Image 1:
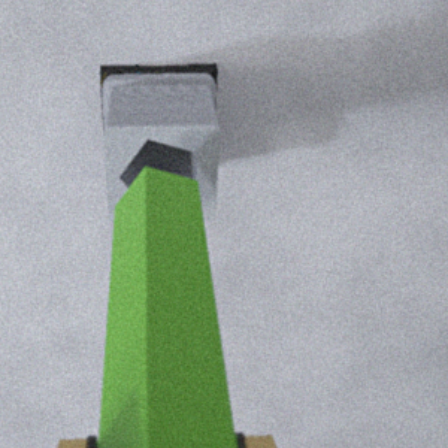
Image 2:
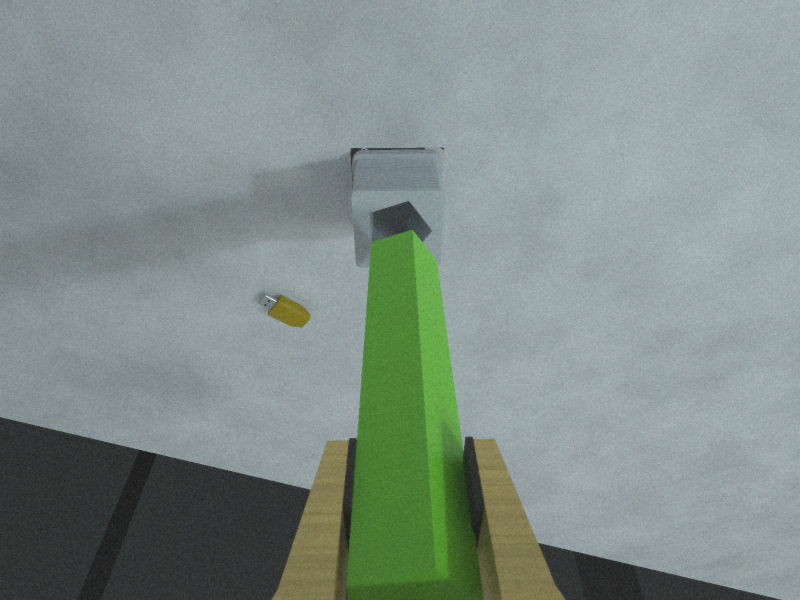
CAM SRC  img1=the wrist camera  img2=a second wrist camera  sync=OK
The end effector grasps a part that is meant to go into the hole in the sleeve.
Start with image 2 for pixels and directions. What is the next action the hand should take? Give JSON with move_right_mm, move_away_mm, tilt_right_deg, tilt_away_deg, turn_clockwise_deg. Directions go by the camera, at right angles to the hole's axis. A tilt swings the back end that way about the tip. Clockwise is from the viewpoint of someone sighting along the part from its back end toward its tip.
{"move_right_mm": -0.8, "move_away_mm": -1.4, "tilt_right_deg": 0, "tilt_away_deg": 0, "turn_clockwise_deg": 0}
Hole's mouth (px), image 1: (161, 176)
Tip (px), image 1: (160, 205)
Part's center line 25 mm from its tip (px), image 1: (162, 259)
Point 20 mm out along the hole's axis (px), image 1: (163, 212)
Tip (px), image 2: (401, 260)
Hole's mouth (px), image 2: (398, 231)
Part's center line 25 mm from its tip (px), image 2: (402, 303)
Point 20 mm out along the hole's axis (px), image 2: (398, 258)
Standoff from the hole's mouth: 18.6 mm
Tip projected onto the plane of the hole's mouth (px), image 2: (400, 234)
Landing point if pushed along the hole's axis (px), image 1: (159, 172)
